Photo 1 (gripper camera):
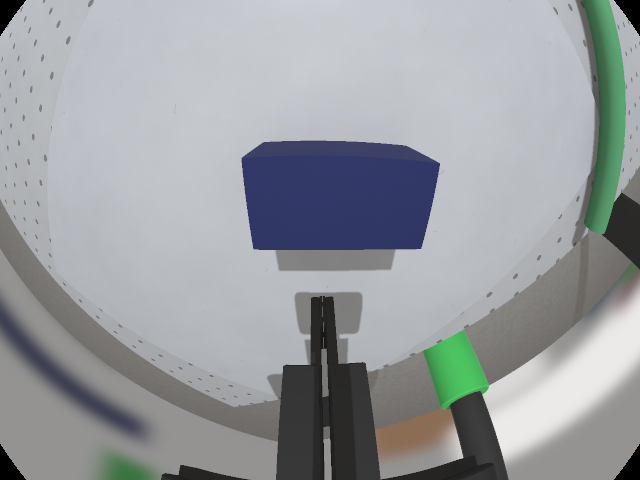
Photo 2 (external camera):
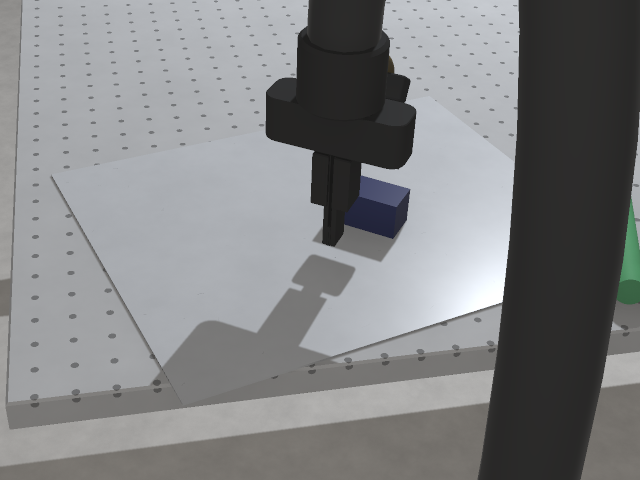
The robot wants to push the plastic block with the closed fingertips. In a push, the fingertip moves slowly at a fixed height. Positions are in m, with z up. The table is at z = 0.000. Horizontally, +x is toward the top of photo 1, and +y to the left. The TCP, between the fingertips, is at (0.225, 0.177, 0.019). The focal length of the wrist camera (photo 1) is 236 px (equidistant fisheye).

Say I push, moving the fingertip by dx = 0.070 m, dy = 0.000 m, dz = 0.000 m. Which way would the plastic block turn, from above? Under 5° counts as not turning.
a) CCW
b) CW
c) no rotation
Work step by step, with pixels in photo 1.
The push goes from (322, 308) to (324, 190).
In photo 1, it goes mostly up.
The center of mass is at (338, 189).
The push's line passes left of the center of mass.
Pushing up, left of the center of mass, turns it clockwise.
Answer: b

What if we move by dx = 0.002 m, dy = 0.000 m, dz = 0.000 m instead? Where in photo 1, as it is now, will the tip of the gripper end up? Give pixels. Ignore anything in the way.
(322, 306)

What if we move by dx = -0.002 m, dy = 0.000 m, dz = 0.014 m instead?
(323, 329)

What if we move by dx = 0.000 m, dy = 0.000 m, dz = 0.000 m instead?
(322, 308)

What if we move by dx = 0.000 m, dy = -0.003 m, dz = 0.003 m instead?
(327, 312)
